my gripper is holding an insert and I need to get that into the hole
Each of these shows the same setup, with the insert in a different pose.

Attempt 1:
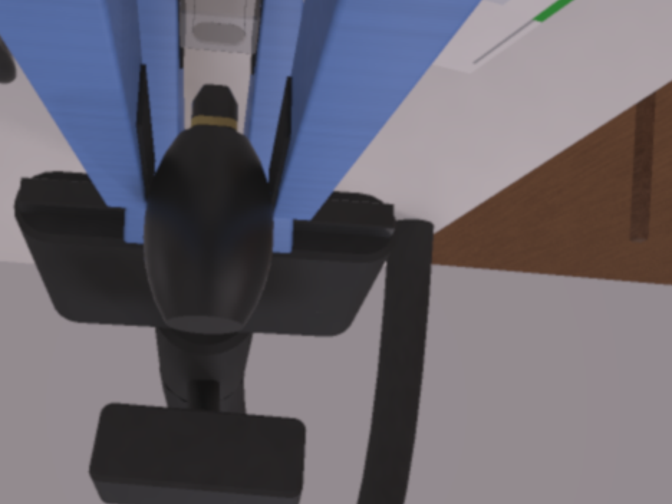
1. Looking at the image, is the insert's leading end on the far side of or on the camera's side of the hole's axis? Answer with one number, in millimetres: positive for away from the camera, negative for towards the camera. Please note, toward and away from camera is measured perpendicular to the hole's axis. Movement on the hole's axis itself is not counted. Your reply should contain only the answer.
0.0

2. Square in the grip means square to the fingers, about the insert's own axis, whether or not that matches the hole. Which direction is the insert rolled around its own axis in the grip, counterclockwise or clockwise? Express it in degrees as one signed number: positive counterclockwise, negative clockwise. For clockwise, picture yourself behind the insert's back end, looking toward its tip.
0

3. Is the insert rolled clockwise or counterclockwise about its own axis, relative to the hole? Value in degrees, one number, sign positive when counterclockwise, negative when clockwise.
0

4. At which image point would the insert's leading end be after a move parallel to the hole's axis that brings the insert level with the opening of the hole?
(218, 34)

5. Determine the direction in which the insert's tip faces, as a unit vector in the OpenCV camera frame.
[0.03, -0.98, 0.19]

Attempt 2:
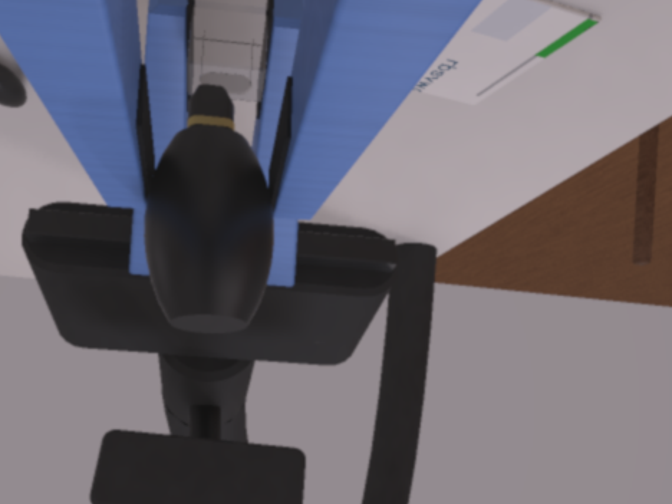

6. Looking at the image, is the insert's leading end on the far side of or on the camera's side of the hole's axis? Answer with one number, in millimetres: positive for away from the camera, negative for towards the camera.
-4.4

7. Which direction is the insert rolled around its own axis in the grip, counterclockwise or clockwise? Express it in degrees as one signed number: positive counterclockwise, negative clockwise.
-5

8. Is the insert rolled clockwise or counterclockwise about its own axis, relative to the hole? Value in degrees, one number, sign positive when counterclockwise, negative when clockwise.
-5

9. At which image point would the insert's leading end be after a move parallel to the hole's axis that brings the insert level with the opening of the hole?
(213, 66)

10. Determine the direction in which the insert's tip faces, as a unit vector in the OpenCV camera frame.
[0.00, -0.98, 0.21]

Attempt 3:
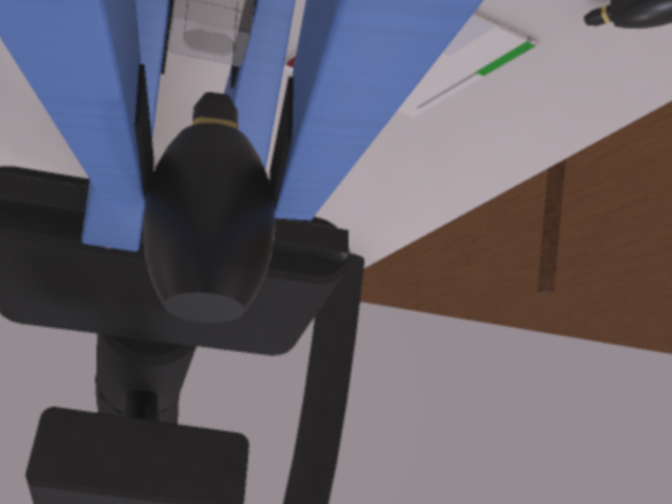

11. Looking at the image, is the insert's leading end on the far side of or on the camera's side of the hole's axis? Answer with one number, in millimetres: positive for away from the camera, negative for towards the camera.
1.3

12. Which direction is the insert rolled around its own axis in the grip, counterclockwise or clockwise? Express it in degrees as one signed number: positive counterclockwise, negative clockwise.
-3

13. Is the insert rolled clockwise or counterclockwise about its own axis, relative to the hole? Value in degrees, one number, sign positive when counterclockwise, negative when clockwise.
5

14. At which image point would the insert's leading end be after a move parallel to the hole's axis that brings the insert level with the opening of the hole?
(220, 49)

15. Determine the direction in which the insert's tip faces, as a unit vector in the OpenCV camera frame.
[0.02, -0.93, 0.37]

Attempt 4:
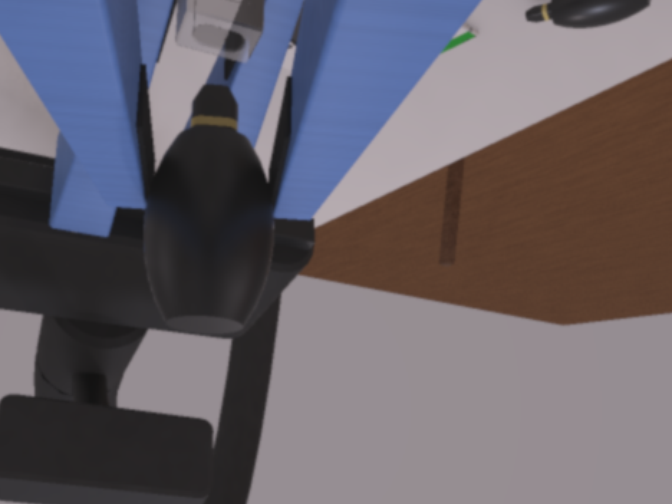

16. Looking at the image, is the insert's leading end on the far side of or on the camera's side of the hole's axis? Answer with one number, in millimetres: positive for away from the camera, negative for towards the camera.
0.0

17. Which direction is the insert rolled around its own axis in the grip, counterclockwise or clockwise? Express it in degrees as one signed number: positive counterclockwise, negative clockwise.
0

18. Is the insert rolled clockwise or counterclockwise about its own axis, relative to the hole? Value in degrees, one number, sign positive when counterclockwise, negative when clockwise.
15

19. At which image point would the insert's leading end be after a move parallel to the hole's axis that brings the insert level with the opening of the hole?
(218, 38)

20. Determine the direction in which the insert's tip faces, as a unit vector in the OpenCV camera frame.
[0.03, -0.98, 0.19]

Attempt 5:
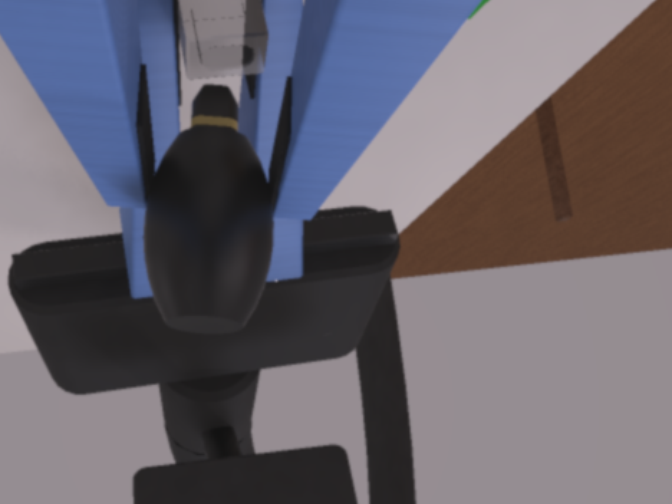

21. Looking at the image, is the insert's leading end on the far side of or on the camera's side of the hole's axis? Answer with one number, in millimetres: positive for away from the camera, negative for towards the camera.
3.7

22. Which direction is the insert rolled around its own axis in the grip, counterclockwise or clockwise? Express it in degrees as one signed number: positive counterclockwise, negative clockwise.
0

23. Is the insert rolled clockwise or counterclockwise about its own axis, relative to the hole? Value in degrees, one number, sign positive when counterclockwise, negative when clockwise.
0

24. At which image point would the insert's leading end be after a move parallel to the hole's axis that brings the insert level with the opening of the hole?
(213, 76)

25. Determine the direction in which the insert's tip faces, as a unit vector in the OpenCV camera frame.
[0.03, -0.98, 0.19]

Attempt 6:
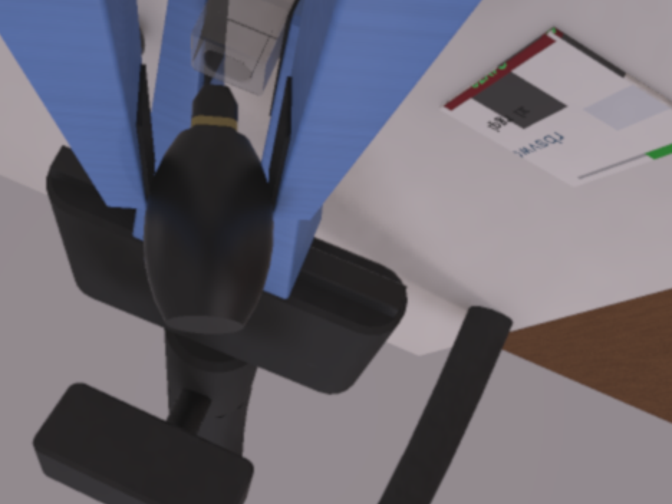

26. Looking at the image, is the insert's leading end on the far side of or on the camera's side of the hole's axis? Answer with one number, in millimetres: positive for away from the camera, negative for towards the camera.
-0.2

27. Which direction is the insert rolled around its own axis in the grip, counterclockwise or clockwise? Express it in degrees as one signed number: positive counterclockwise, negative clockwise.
0

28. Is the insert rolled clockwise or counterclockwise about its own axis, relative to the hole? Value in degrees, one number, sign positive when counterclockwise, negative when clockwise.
-1

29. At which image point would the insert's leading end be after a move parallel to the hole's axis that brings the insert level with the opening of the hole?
(226, 66)

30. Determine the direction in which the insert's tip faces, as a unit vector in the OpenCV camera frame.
[0.03, -0.98, 0.19]

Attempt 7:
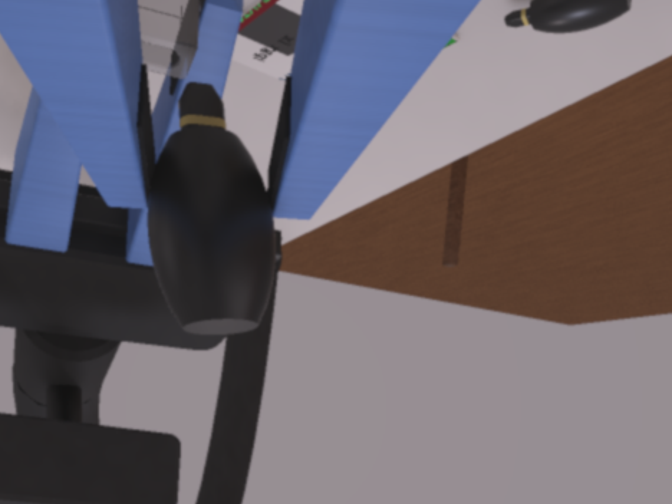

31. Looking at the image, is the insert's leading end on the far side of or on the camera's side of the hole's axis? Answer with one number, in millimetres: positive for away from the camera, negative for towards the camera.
0.6

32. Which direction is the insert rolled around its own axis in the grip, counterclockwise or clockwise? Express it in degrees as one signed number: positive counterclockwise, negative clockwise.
-15

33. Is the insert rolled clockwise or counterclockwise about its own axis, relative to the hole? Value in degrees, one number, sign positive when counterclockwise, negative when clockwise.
-1

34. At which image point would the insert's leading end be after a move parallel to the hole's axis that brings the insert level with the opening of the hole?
(200, 63)

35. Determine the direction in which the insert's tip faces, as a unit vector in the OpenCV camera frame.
[-0.09, -0.98, 0.15]

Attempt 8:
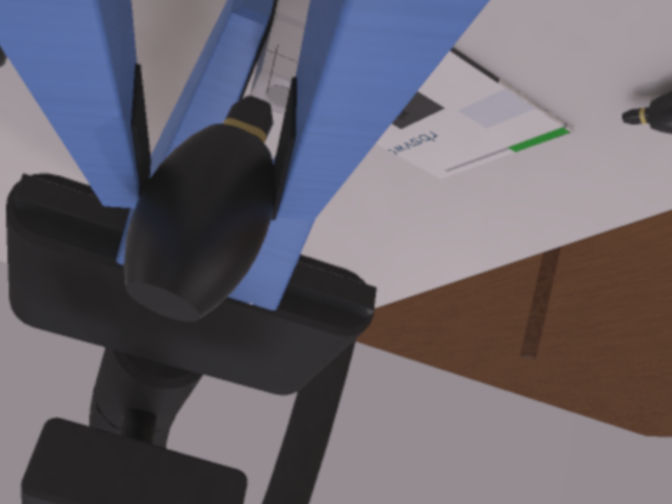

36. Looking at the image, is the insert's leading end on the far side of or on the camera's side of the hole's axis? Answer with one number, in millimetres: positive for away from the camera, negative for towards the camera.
-2.1

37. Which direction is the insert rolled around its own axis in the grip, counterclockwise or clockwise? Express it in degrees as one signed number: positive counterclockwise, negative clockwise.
0

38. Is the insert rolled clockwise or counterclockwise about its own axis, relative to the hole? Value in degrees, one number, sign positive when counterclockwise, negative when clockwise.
12

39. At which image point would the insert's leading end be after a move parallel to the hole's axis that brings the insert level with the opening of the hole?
(262, 85)

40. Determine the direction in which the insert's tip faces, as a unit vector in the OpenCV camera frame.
[0.35, -0.87, 0.33]
